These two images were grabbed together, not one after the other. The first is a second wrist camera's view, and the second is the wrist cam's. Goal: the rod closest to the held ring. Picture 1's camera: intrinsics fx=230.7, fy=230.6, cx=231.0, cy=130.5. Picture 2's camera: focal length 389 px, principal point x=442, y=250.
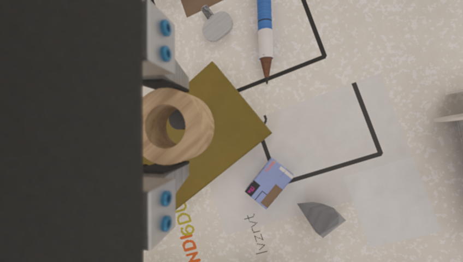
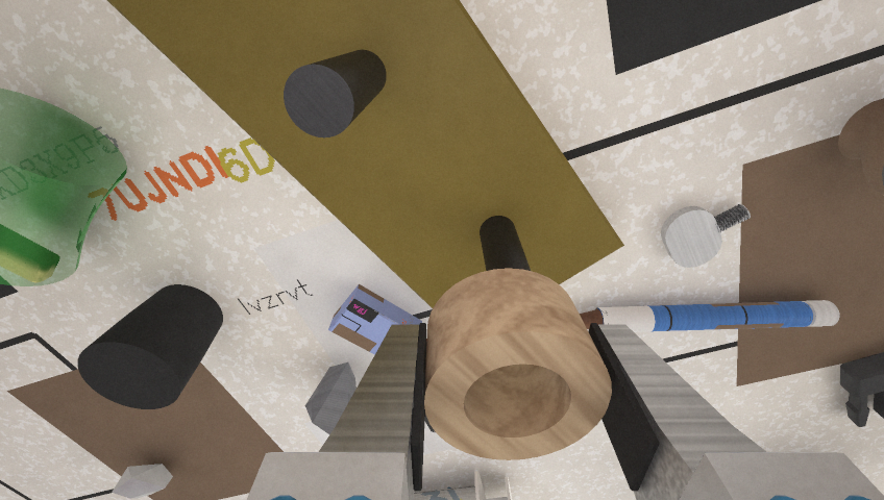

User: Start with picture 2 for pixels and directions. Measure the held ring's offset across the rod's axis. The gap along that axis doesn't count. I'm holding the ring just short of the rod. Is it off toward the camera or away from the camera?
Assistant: It's off away from the camera.
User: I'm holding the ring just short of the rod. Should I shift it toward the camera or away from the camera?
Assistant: I should shift it toward the camera.
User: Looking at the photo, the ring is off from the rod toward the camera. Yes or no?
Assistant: No
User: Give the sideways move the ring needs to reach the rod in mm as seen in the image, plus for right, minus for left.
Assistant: +4.8 mm
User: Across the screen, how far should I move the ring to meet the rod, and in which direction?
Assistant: 4.8 mm to the right
